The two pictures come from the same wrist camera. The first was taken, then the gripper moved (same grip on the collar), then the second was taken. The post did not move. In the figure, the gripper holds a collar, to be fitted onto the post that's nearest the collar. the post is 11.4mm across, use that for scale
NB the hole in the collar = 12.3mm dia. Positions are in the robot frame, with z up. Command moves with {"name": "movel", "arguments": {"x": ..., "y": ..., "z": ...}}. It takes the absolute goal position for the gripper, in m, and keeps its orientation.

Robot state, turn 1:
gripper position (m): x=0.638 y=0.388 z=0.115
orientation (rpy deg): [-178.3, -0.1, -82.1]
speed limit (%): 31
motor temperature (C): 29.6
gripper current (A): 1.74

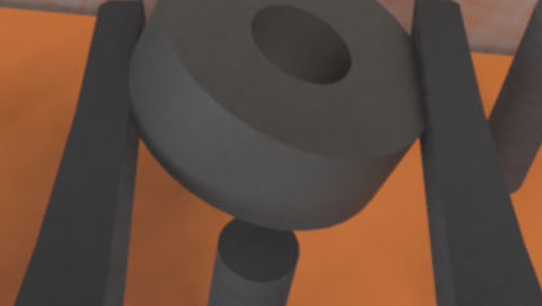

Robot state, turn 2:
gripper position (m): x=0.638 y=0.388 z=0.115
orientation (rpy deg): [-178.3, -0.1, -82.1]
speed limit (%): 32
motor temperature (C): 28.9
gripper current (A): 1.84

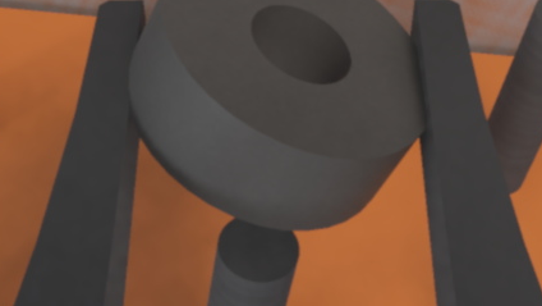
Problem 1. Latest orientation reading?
[-178.3, -0.1, -82.1]
